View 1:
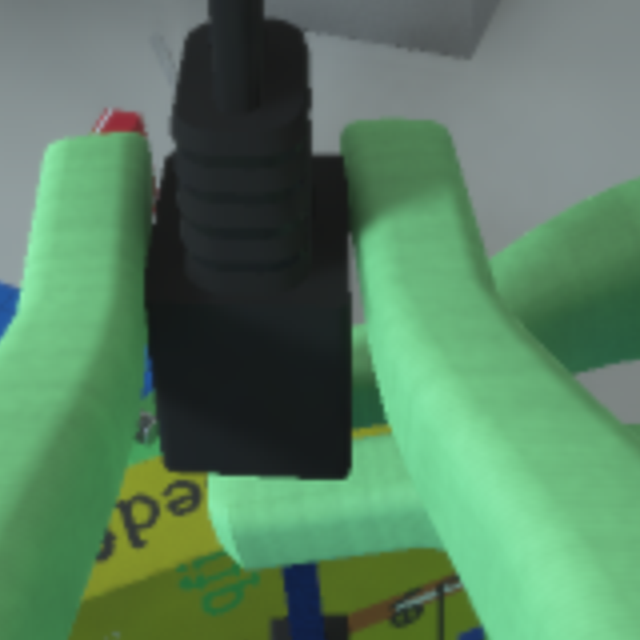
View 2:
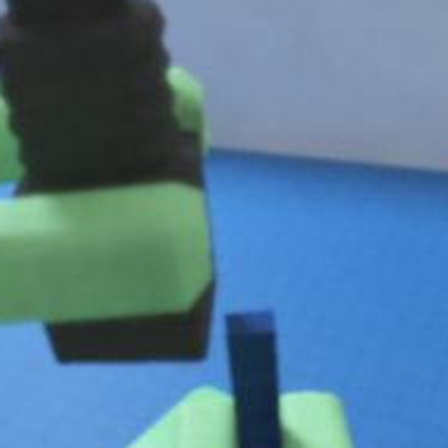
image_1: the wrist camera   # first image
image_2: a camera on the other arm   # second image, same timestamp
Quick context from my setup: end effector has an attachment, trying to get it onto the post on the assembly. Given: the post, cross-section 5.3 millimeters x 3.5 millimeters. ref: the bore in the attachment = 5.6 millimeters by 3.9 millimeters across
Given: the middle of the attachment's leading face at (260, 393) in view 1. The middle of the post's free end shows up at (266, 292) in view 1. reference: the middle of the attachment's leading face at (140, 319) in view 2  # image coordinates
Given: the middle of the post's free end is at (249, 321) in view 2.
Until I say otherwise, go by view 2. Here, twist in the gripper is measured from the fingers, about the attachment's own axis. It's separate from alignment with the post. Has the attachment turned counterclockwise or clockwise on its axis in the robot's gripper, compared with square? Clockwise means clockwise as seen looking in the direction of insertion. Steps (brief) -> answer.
Across its leading end, its midline runs from (69, 321) to (213, 317)
Square in the fingers, that would run from (67, 325) to (213, 313)
So it's rolled about 5° clockwise
So: clockwise

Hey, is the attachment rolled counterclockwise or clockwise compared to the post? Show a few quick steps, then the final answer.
Across its leading end, its midline runs from (69, 321) to (213, 317)
Matched to the post, that would run from (67, 325) to (213, 313)
So it's rolled about 5° clockwise
So: clockwise

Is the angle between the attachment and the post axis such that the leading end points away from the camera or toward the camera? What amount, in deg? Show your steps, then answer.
If it were straight, the attachment would be seen about 53° from end-on
It's seen about 50° from end-on
Its rear end leans 53 - 50 = 3° toward the camera, so its leading end points away from the camera
So: 3° away

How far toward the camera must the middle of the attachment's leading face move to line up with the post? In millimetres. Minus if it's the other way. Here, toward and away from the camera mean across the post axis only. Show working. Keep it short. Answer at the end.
View 2: leading end at (140, 319), post at (249, 321)
View 1: leading end at (260, 393), post at (266, 292)
Let g be the gap along the axis, d the offset away from view 2's camera, and s the offset to the right in view 2
s ≈ -11.3 mm
In view 2 it looks 1.2 mm out along the axis: 0.78 g + 0.62 d + 0.06 s = 1.2
In view 1 it looks -1.4 mm across the axis (right is positive): -1.0 d - 0.06 s = -1.4
Solving: g = 0.8 mm, d = 2.1 mm
So: 2.1
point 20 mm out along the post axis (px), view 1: (243, 107)
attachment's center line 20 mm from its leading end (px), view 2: (101, 146)
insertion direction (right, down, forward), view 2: [0.10, 0.77, 0.63]
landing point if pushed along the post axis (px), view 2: (141, 325)
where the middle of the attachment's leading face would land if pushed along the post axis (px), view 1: (261, 400)
